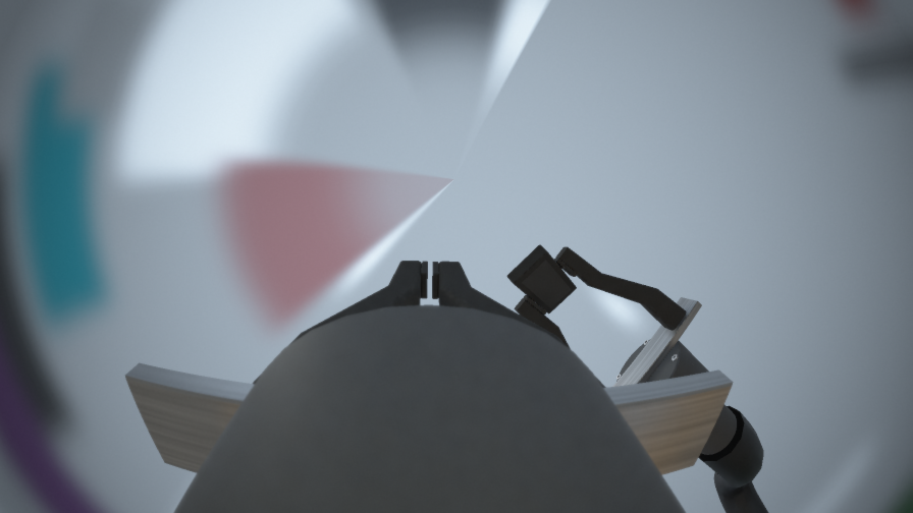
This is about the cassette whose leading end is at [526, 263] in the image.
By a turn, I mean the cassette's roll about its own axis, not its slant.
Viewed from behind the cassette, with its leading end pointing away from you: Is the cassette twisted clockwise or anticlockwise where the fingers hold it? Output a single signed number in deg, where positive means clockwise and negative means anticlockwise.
-9
